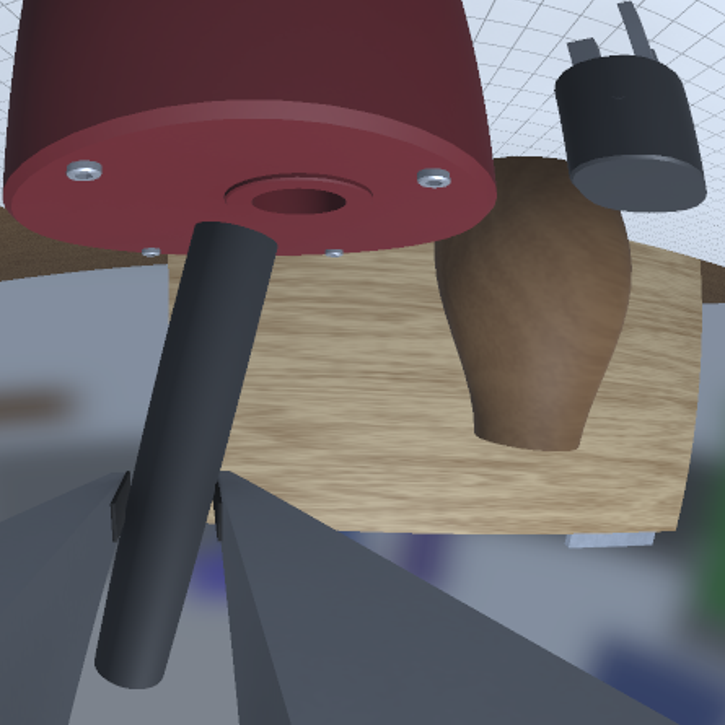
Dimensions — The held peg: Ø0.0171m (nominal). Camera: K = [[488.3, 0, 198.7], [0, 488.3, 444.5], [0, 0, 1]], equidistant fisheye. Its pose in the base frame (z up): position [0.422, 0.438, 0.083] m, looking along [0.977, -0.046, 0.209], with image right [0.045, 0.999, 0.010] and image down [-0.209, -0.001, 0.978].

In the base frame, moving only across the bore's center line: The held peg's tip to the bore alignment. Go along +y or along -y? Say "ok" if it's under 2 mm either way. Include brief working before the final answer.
Move right ≈ 12.8 mm, along [-0.10, 1.00, 0.00]
Move to the far side ≈ 1.0 mm, along [1.00, 0.10, 0.00]
y: 12.8 × 1.0 + 1.0 × 0.1 = 12.9 mm
Final answer: +y

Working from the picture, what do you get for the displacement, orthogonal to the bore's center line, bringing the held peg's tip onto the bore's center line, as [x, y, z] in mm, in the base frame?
[-0.2, 12.8, 0.0]

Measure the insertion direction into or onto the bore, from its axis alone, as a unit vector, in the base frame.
[0.00, 0.00, -1.00]

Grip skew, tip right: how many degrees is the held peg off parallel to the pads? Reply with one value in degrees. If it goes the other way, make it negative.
15

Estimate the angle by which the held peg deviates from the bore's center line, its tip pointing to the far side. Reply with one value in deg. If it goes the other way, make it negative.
4

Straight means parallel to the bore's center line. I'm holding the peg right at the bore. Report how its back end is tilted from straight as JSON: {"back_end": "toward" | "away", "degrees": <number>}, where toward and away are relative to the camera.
{"back_end": "toward", "degrees": 4}

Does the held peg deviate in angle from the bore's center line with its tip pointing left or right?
Right

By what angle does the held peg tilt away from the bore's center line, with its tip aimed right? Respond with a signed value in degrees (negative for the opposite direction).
14
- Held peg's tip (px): (236,236)
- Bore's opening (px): (298,202)
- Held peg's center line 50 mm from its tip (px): (175,474)
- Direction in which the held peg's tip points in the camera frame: [0.24, -0.95, -0.17]
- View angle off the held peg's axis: 75°
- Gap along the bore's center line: 7.5 mm
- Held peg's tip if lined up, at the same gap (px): (300,237)
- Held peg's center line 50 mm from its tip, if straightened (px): (236,479)
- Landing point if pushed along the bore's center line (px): (235,201)
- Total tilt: 15°
